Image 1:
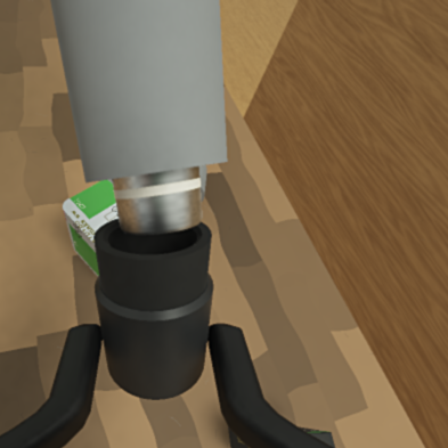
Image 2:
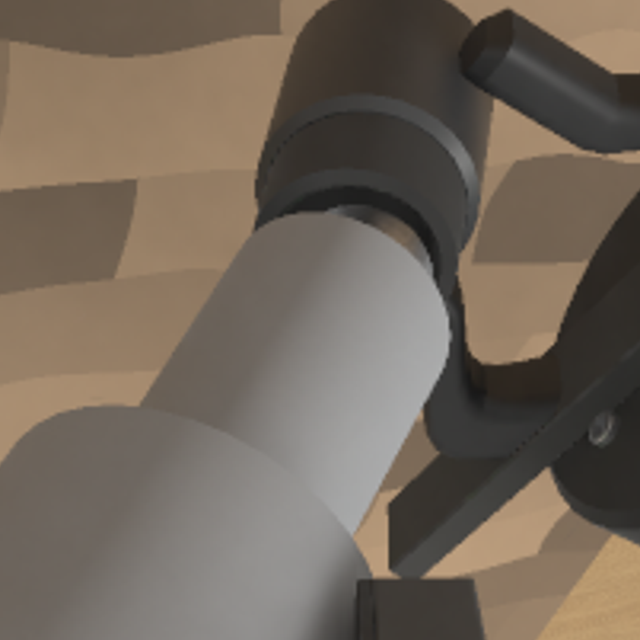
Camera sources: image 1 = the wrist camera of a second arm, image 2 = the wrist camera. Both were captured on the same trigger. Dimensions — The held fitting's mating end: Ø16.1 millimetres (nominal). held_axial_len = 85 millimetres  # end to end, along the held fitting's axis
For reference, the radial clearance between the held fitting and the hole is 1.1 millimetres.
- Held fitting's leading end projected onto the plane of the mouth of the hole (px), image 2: [369, 255]
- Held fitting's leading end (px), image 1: [161, 225]
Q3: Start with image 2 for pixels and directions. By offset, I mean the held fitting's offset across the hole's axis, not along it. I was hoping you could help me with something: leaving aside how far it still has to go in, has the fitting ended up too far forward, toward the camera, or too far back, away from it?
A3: forward
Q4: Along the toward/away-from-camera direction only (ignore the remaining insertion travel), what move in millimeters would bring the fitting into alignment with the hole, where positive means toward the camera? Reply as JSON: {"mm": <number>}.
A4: {"mm": -1.2}
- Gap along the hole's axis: 1.8 mm
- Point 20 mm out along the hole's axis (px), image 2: [328, 377]
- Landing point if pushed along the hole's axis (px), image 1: [161, 233]
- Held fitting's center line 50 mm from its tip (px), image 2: [186, 571]
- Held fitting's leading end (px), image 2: [367, 265]
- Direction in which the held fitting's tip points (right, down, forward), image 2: [0.38, -0.72, 0.57]
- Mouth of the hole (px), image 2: [352, 261]
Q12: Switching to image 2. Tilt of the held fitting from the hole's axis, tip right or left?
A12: Right
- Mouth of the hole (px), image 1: [152, 231]
